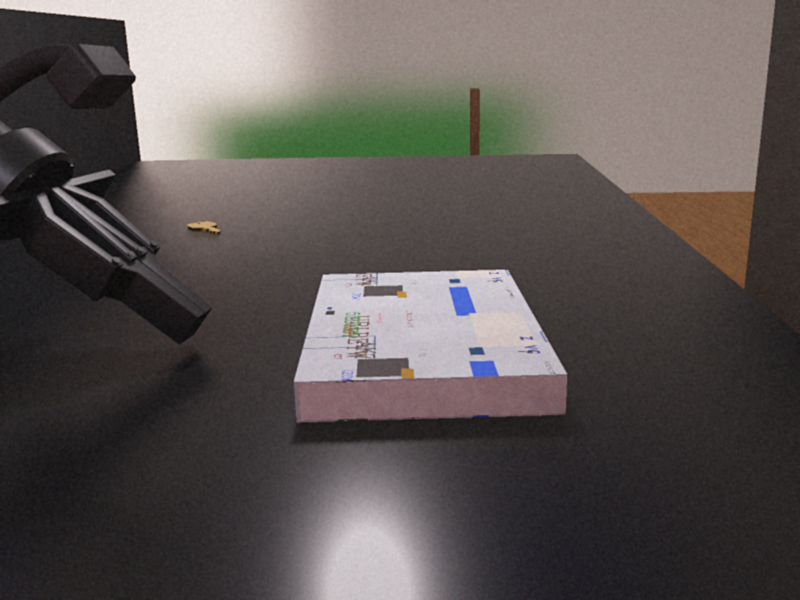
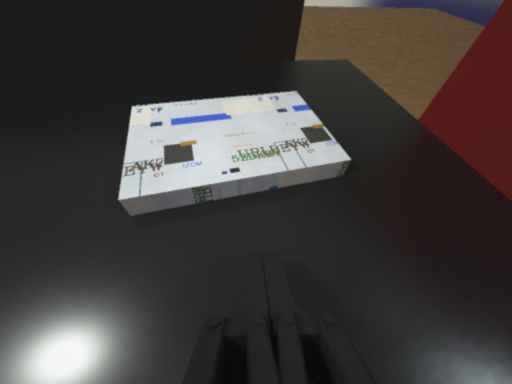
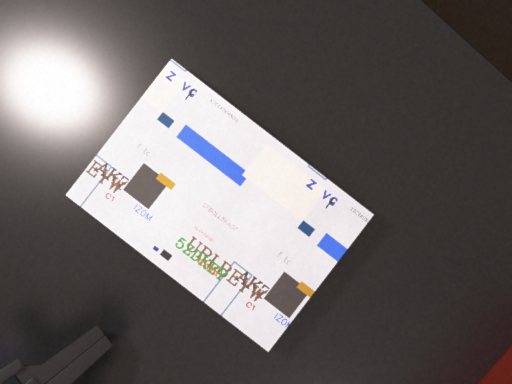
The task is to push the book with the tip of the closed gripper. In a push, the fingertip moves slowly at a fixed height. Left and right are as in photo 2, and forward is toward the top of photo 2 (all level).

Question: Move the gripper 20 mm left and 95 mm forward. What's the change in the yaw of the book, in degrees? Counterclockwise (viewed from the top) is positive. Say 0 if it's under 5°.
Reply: 0
